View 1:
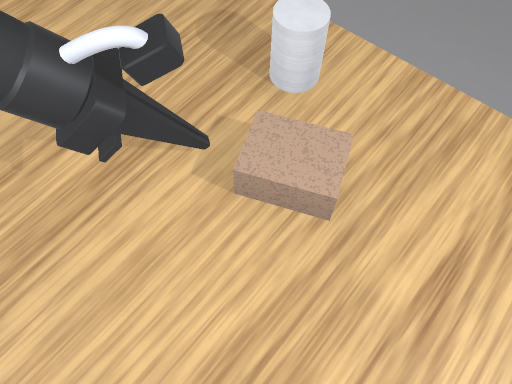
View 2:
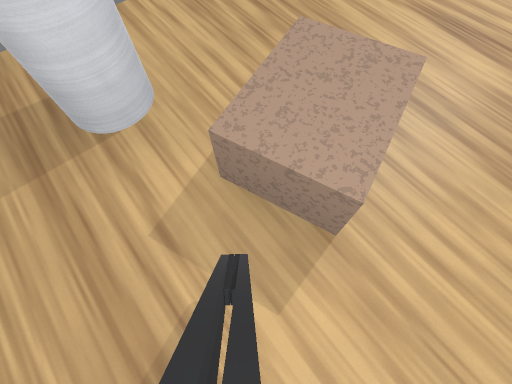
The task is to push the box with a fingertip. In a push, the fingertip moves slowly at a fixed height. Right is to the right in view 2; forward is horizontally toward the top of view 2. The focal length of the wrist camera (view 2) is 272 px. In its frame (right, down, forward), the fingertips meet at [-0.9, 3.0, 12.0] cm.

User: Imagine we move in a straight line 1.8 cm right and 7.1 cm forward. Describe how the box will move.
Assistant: It slides, and turns clockwise by about 15° (seen from above).

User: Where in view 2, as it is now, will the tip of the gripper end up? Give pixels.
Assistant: [272, 131]

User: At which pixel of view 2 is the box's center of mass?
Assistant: [317, 120]
